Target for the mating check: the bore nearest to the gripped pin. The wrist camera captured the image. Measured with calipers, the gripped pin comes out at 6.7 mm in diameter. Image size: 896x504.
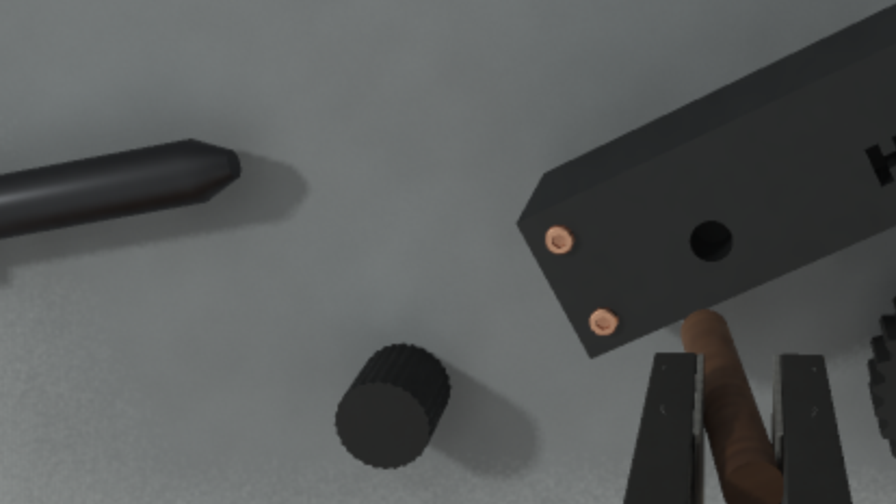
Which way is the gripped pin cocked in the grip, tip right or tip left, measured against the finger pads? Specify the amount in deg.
Left, 8°

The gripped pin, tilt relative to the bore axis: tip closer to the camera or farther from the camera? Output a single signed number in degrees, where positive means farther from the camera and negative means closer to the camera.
1

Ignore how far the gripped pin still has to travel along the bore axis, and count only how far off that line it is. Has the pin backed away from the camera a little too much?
Yes

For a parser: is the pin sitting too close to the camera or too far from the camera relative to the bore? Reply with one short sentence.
It is too far from the camera.
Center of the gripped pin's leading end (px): (704, 332)
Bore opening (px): (711, 241)
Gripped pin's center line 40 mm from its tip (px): (746, 463)
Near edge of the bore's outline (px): (713, 220)
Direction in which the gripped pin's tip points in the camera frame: [-0.05, -0.36, 0.93]
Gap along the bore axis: 38.6 mm
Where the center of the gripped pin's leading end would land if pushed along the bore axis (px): (711, 244)
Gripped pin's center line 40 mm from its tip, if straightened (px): (693, 467)
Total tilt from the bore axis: 8°
